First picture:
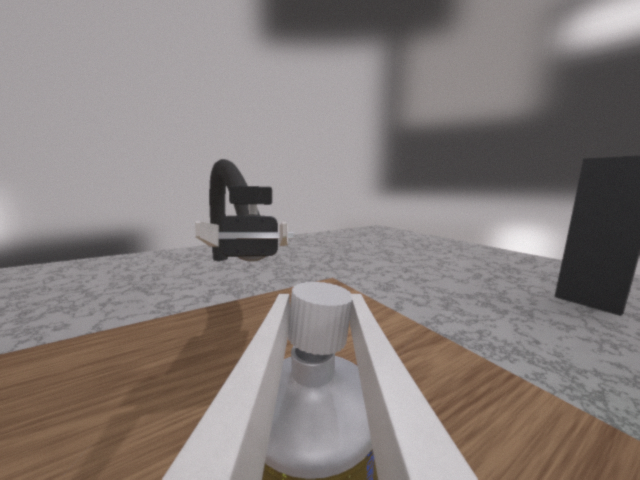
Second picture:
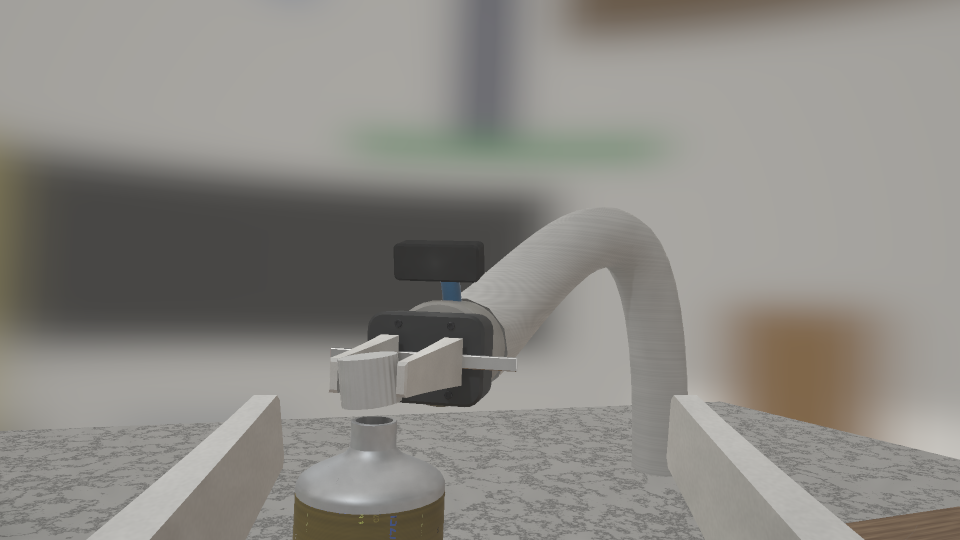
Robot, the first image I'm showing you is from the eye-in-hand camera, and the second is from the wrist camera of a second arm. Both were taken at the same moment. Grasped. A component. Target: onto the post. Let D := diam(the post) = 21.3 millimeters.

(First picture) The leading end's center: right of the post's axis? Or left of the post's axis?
Right
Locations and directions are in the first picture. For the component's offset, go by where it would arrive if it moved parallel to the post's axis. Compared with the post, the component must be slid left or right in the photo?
Left
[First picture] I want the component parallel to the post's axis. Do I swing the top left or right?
Left
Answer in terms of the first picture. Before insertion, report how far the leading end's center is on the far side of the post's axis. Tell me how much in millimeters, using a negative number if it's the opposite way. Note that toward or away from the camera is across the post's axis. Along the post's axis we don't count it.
-1
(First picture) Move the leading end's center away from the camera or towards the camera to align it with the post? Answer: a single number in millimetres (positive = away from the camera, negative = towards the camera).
1
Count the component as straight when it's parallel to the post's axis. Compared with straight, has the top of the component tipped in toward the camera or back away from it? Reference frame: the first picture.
It has tipped 2.6 degrees back away from the camera.
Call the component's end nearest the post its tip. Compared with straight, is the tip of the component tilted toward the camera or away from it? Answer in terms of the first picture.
The tip is tilted 2.6° toward the camera.
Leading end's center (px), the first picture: (316, 336)
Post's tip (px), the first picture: (313, 349)
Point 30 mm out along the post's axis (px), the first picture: (312, 292)
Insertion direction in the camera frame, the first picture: [0.00, 0.98, 0.22]
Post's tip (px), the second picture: (374, 420)
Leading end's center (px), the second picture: (371, 402)
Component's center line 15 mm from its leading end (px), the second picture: (369, 371)
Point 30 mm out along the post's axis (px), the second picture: (377, 355)
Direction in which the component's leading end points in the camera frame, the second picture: [0.09, 1.00, -0.01]
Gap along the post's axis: 8 mm
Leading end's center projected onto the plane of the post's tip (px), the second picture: (371, 419)
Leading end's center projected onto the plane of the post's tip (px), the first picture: (317, 351)
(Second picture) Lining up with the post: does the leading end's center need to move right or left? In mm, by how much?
1 mm right
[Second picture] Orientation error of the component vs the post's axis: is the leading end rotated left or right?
Right
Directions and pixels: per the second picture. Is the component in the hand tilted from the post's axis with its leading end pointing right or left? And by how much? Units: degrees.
7.5 degrees right
